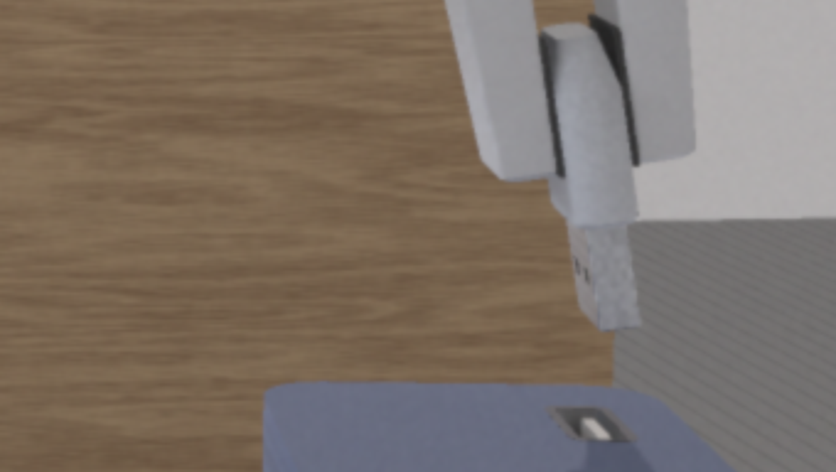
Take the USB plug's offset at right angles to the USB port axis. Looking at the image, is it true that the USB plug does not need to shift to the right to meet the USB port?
Yes
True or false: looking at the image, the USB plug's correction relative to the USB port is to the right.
False
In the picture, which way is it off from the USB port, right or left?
right
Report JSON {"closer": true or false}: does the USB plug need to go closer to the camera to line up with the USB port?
{"closer": true}
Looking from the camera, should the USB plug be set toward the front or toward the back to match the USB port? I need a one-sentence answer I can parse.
It should be set toward the front.
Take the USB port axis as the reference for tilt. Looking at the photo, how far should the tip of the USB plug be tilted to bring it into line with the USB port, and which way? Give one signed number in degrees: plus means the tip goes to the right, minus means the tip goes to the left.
-9.3°
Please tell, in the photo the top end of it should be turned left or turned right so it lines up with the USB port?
right
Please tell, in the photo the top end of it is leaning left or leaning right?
left
